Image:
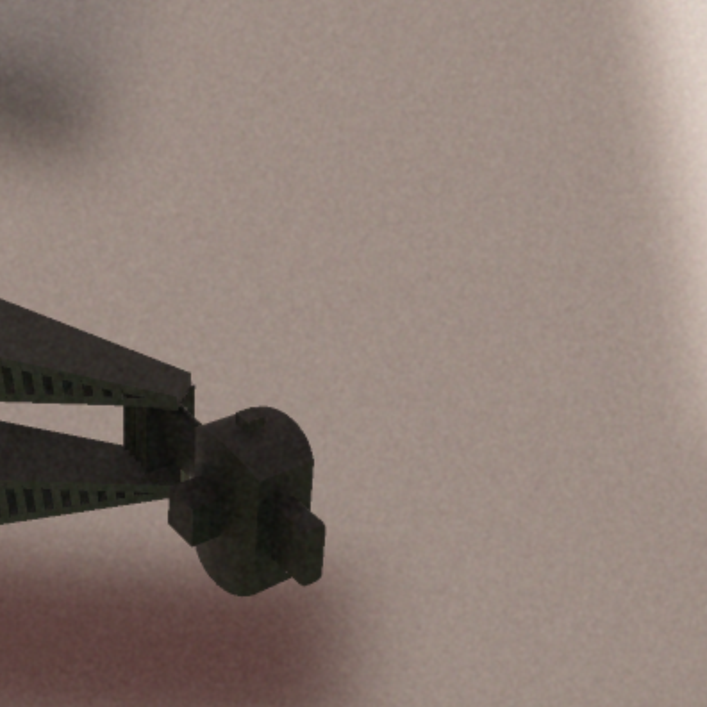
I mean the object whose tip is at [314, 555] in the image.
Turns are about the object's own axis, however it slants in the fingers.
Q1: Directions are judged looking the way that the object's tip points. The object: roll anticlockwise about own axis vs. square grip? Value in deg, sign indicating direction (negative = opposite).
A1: 5.8
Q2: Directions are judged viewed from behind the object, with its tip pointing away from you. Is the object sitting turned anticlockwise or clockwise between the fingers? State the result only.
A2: anticlockwise
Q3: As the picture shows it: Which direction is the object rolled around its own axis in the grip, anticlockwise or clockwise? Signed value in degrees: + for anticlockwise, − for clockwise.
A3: -5.8
